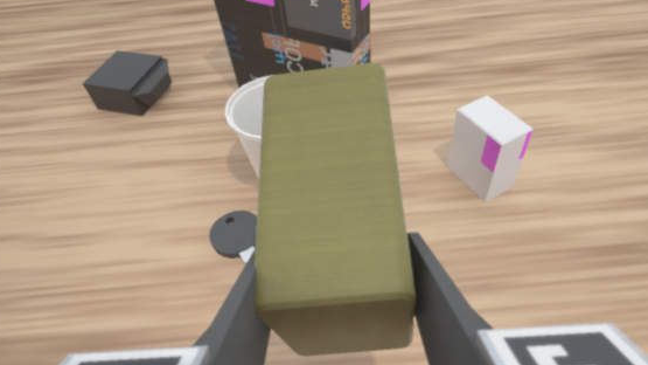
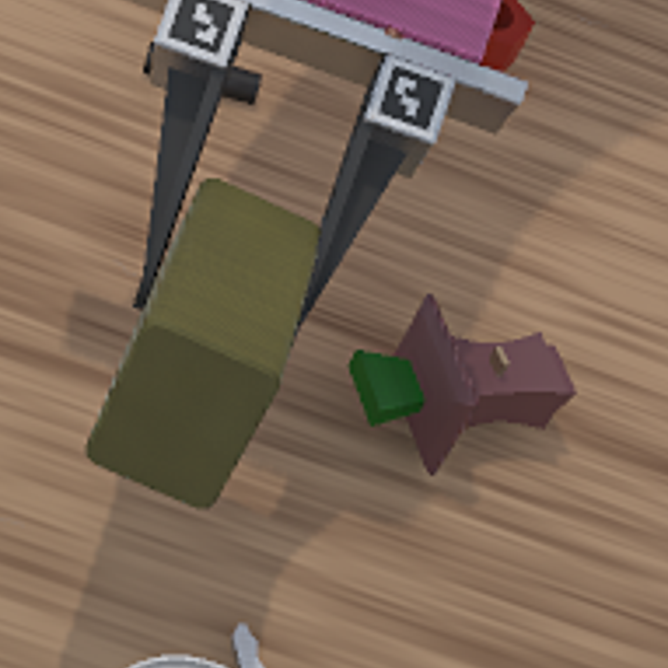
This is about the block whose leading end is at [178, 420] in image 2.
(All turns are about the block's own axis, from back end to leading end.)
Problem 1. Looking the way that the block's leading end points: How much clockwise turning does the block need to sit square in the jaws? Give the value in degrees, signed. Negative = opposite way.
6

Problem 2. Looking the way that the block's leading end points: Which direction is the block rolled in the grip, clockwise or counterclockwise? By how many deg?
counterclockwise, 6°

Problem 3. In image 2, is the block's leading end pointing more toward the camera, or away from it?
toward

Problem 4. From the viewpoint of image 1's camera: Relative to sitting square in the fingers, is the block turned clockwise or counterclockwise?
counterclockwise

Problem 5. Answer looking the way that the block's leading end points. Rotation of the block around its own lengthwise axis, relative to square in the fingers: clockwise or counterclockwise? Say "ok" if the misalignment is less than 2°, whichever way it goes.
counterclockwise
